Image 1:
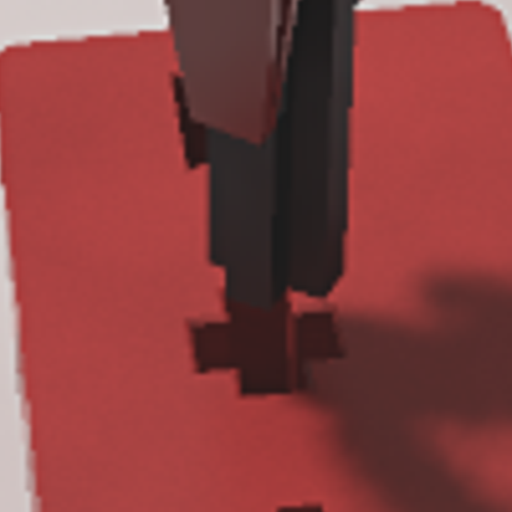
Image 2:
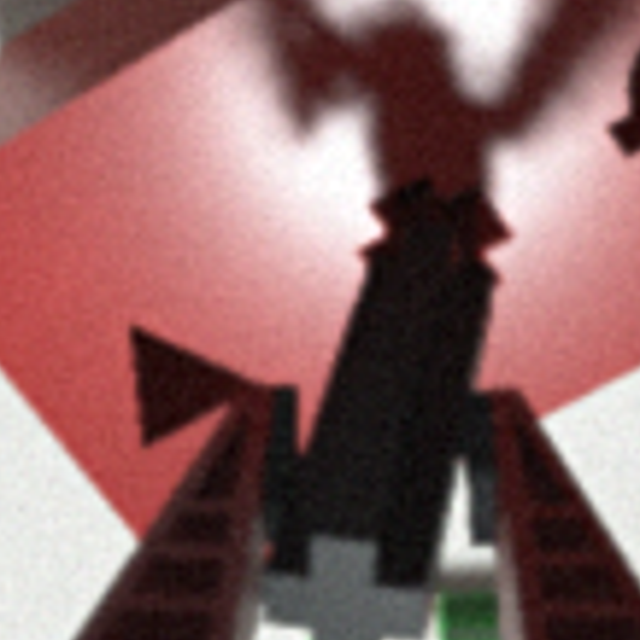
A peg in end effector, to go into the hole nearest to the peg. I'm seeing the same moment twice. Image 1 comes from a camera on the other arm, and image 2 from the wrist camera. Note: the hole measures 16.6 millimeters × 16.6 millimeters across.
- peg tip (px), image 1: (275, 268)
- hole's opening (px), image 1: (265, 337)
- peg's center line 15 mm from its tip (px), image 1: (278, 159)
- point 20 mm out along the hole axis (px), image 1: (264, 210)
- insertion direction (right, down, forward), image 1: [0.02, 0.79, 0.61]
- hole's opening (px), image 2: (434, 243)
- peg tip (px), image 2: (432, 279)
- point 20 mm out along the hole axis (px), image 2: (430, 326)
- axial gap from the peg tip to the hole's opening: 12 mm
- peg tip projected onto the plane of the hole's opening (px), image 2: (434, 233)
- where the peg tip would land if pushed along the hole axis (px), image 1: (276, 340)

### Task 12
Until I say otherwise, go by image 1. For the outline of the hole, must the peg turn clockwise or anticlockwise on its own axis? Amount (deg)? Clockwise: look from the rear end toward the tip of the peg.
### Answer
anticlockwise, 34°

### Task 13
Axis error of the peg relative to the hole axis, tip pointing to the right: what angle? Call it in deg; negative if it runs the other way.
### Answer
-2

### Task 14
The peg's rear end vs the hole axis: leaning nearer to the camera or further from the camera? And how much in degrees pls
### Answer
further, 6°
